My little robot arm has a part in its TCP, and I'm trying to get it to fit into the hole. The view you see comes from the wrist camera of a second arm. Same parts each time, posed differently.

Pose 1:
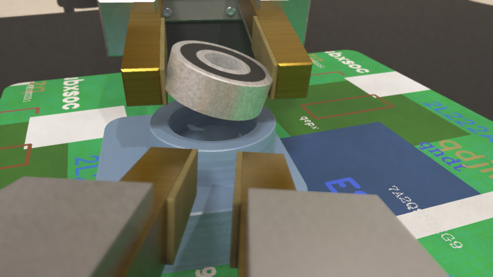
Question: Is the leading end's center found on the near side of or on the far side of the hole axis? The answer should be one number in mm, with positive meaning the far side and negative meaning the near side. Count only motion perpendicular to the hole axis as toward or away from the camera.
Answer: -15.4
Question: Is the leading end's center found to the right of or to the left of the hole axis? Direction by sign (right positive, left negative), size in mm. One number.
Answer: 0.3
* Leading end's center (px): [213, 94]
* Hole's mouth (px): [213, 118]
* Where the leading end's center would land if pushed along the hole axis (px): [214, 138]

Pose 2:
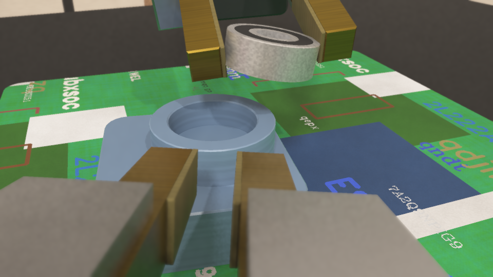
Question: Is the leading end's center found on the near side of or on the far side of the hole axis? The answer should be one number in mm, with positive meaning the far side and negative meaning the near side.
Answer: 2.5
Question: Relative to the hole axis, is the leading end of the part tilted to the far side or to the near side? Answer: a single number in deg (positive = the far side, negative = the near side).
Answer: -4
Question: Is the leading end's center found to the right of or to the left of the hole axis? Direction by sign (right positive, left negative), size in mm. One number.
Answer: 19.7
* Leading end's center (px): [267, 66]
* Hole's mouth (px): [213, 118]
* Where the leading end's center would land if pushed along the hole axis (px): [265, 116]

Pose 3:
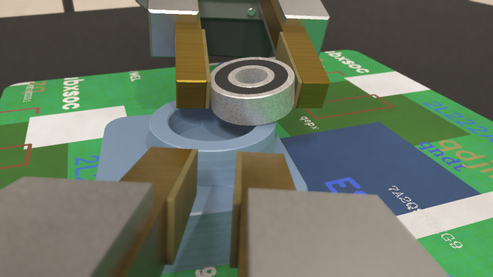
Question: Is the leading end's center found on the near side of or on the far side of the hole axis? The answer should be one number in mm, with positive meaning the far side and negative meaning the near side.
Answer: 9.6
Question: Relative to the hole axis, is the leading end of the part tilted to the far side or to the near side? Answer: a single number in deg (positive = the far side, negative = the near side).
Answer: 7
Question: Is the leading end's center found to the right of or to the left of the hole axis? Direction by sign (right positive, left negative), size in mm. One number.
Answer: 15.1
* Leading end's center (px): [252, 101]
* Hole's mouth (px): [213, 118]
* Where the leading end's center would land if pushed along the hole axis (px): [252, 107]

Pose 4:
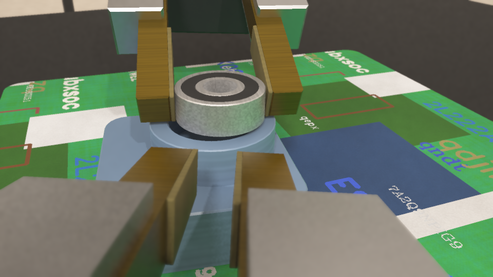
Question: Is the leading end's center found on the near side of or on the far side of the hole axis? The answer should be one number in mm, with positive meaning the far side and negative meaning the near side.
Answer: -1.7
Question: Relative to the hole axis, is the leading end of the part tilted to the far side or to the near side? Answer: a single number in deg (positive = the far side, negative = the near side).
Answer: 0
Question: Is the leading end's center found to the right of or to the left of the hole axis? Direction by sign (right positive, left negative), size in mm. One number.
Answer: 2.8
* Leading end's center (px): [220, 115]
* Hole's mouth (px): [213, 118]
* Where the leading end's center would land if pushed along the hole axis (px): [220, 120]

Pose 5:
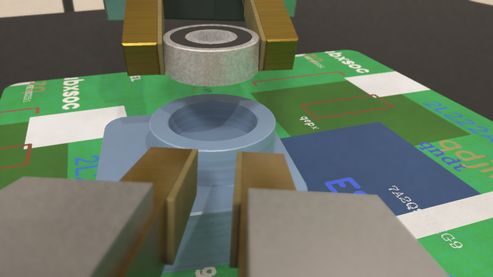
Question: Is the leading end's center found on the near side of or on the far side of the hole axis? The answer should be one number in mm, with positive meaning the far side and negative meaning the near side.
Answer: 0.0
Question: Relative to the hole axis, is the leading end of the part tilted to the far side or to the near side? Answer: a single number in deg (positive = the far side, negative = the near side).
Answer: 0
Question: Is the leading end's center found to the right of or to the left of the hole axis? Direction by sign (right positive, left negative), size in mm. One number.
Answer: 0.0
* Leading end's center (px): [211, 68]
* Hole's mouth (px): [213, 118]
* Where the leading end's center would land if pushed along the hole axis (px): [213, 118]

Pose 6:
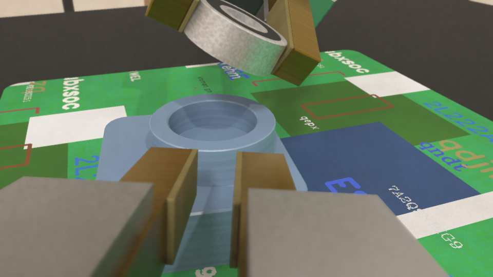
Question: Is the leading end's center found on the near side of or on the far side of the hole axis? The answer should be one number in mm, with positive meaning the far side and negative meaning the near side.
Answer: -3.4
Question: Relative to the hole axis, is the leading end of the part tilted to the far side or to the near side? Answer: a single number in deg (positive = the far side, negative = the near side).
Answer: -1
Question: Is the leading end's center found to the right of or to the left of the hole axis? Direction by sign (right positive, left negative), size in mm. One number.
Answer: 5.6
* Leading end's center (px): [228, 49]
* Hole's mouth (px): [213, 118]
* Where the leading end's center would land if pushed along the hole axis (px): [228, 122]

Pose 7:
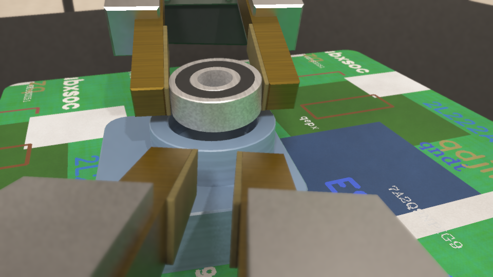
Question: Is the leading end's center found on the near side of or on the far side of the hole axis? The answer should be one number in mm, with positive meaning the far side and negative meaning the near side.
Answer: -1.7
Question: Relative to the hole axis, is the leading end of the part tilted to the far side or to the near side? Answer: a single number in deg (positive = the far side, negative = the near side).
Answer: 7
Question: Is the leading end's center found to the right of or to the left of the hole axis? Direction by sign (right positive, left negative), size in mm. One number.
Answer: 1.5
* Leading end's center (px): [216, 106]
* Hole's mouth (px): [213, 118]
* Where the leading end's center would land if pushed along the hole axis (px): [217, 120]

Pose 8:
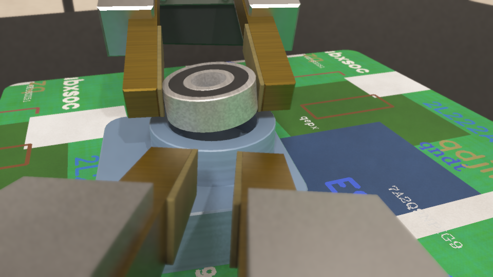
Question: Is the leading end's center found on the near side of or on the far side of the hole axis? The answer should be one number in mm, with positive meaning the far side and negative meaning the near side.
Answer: -4.2
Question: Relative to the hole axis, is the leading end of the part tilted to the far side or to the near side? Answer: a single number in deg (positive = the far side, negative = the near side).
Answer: 2
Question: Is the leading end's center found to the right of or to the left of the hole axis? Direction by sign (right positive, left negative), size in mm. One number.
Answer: -0.1
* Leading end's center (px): [212, 109]
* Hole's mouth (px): [213, 118]
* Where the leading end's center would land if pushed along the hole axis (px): [212, 123]
